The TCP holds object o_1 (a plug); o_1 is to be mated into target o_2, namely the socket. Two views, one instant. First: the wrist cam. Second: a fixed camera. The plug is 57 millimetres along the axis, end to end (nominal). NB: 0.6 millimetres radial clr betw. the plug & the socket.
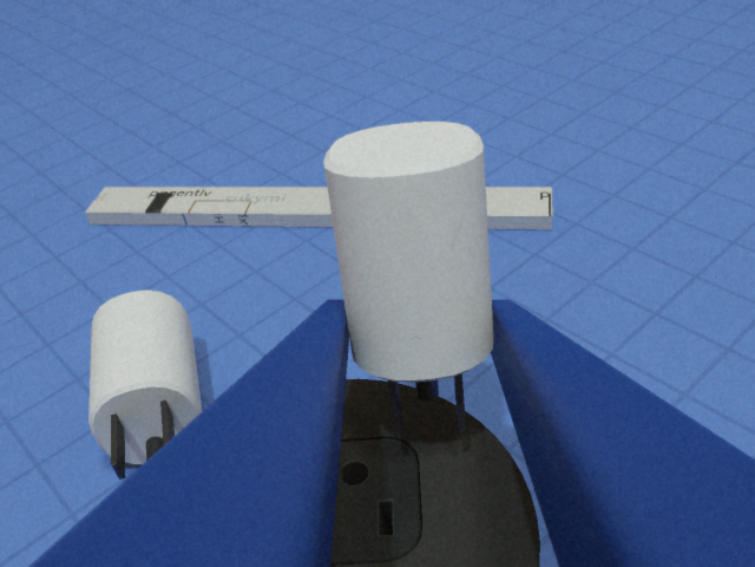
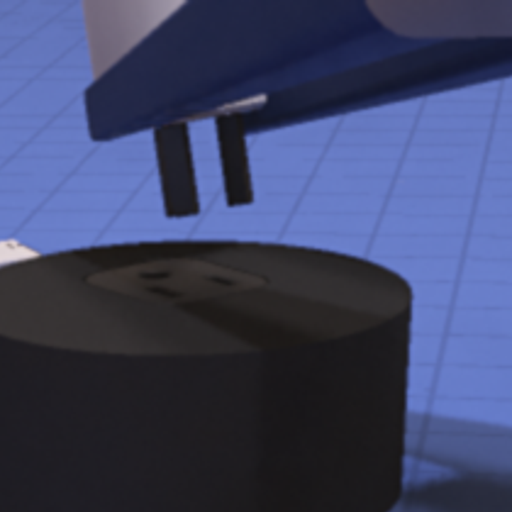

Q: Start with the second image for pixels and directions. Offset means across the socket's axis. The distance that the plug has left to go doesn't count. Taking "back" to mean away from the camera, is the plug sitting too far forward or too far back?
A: too far back

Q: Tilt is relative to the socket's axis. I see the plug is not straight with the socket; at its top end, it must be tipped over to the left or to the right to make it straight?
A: It must be tipped to the right.

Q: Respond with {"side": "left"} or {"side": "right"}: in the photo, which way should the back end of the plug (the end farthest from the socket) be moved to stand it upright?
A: {"side": "right"}

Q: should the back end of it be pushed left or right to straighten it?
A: right

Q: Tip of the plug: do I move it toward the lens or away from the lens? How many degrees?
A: Away from the lens, 11°

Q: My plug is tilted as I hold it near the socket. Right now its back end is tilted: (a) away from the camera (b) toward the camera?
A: a

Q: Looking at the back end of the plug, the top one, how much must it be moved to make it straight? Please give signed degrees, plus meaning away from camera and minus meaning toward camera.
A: -11°

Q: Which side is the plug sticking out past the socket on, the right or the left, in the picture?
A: right
